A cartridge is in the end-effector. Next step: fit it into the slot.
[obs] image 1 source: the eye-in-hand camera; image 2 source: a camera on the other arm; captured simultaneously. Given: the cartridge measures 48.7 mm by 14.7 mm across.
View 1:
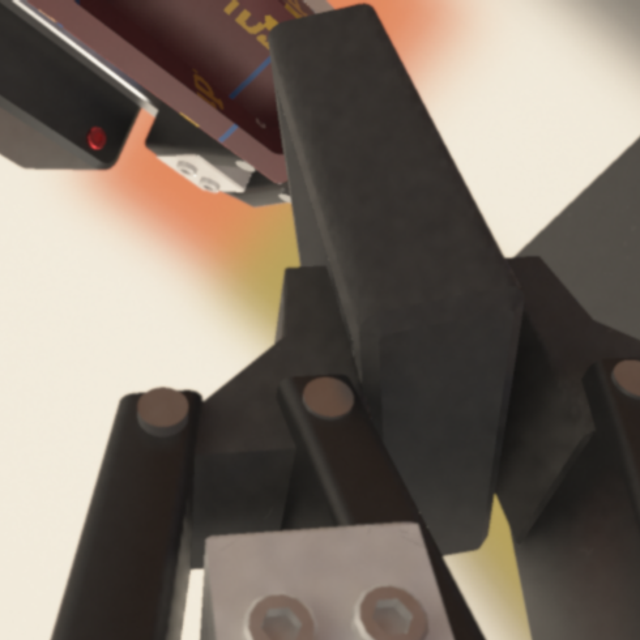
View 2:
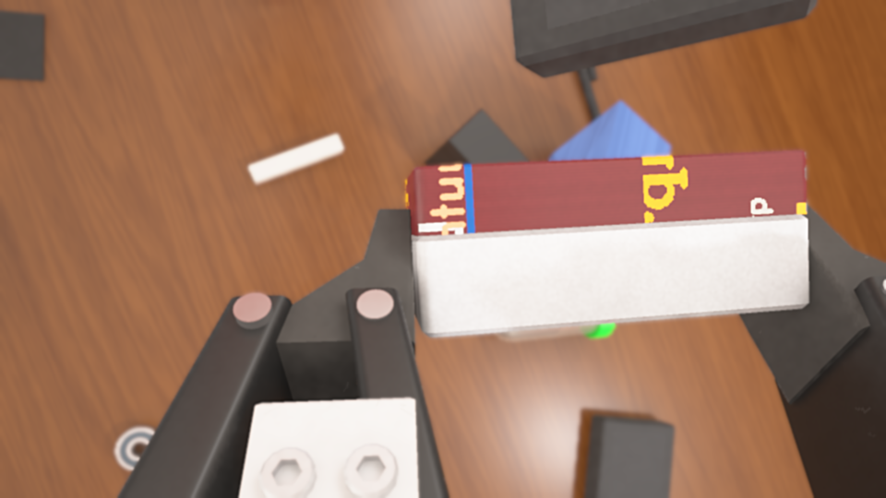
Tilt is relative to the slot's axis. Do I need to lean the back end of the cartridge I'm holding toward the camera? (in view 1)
No.

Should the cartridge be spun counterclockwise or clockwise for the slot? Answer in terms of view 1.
Counterclockwise

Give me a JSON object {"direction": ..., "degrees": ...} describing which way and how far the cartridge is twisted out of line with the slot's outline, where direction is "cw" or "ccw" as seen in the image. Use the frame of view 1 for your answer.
{"direction": "cw", "degrees": 36}

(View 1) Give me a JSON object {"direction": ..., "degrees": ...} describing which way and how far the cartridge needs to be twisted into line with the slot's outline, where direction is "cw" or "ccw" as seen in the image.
{"direction": "ccw", "degrees": 36}

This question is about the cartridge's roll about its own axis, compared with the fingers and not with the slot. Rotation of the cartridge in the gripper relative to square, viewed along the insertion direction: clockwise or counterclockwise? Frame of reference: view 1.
Counterclockwise

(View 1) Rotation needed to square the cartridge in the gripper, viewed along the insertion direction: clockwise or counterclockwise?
Clockwise

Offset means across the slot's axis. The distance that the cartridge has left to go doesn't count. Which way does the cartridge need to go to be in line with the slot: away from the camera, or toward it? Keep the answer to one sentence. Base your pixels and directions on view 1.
It needs to go toward the camera.

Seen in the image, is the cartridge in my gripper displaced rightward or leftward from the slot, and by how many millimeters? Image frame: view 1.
Rightward, 13 mm

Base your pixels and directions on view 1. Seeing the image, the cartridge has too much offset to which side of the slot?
The right
